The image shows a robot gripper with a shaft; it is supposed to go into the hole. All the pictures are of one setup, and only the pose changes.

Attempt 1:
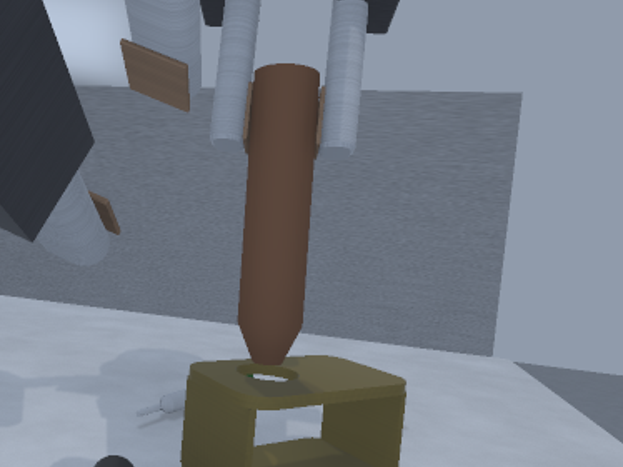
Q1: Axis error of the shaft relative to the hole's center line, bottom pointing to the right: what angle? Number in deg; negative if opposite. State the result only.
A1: 1
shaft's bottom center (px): (267, 362)

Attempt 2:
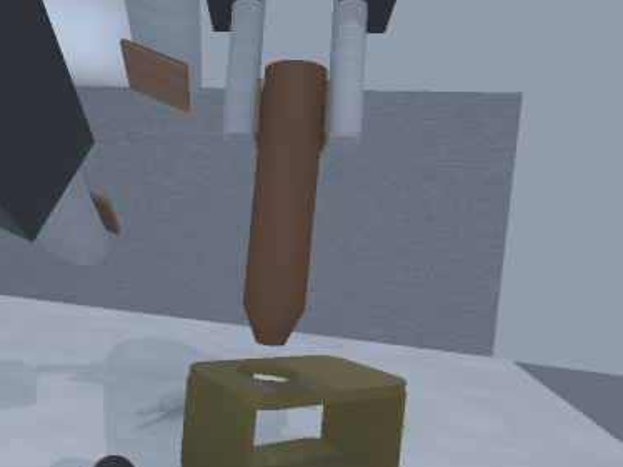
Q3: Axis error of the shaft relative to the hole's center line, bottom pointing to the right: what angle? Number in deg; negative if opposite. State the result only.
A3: 0
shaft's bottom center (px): (270, 343)

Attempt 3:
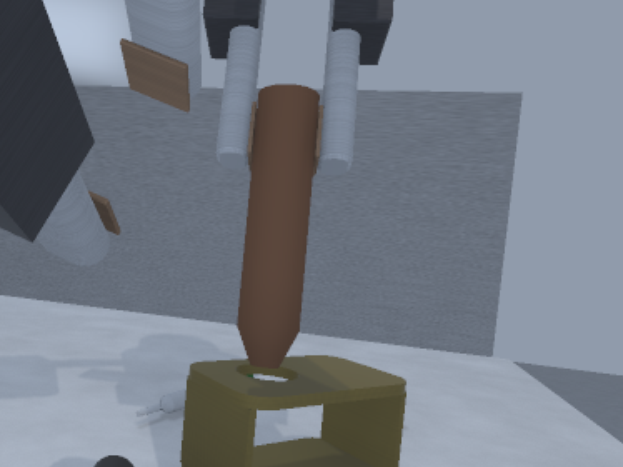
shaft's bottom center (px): (264, 366)

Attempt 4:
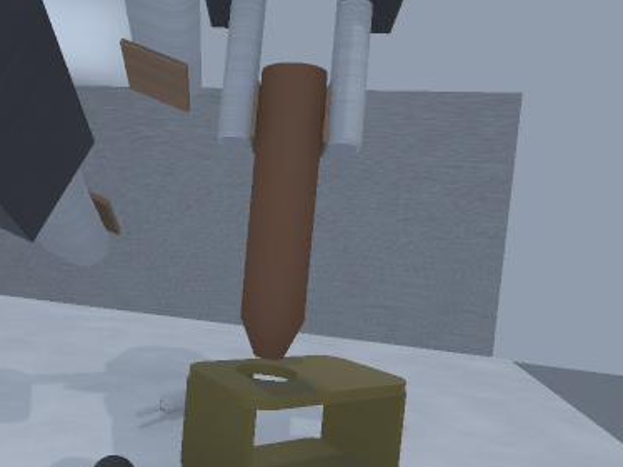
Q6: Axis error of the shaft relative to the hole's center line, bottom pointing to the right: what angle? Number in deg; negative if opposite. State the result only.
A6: 0
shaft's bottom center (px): (268, 356)

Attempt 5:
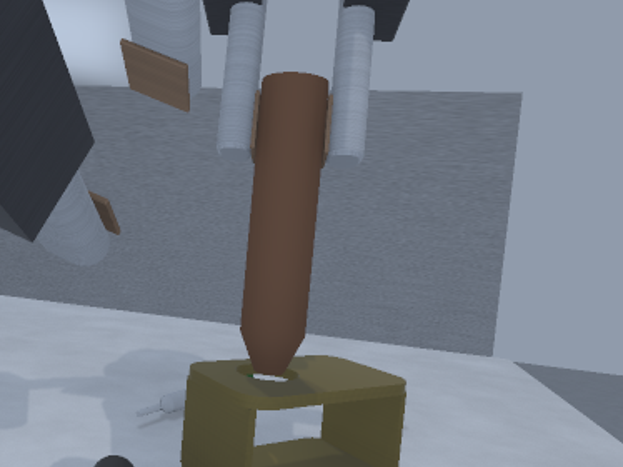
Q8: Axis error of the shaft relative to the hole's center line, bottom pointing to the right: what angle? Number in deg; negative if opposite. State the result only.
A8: 0
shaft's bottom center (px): (268, 371)

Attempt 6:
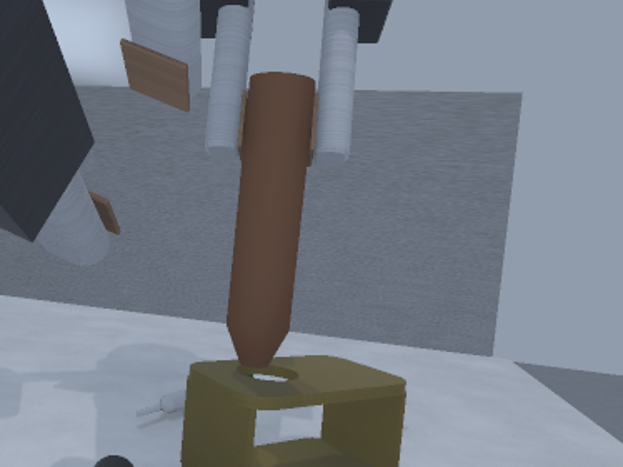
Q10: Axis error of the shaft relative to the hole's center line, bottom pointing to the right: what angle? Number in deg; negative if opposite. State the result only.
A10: -1
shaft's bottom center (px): (253, 363)

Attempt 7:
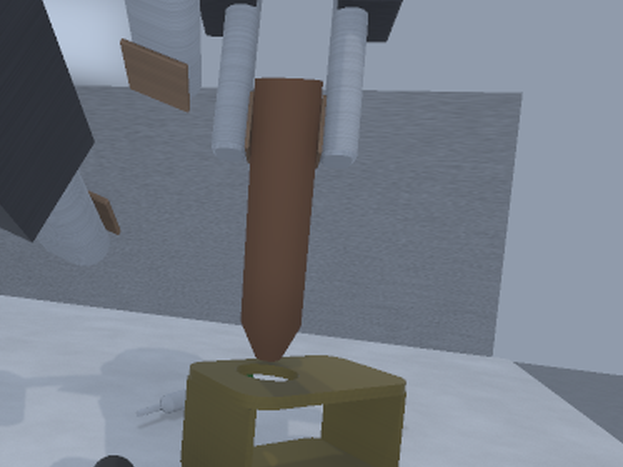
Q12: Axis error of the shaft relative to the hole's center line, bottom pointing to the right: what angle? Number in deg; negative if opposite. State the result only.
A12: 1
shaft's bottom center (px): (268, 355)

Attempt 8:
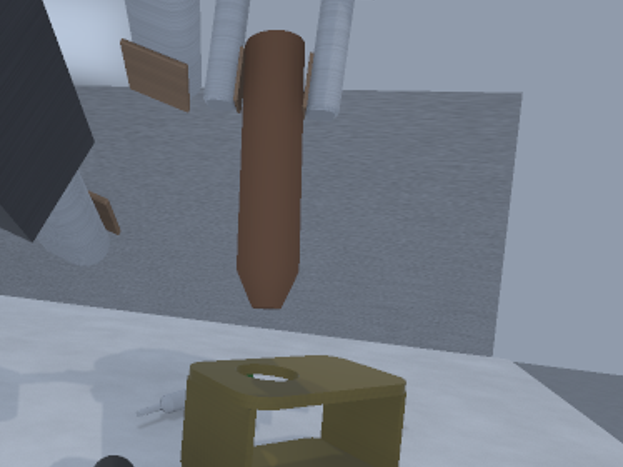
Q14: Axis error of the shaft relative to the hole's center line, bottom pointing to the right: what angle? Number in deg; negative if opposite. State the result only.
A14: 3
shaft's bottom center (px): (266, 308)
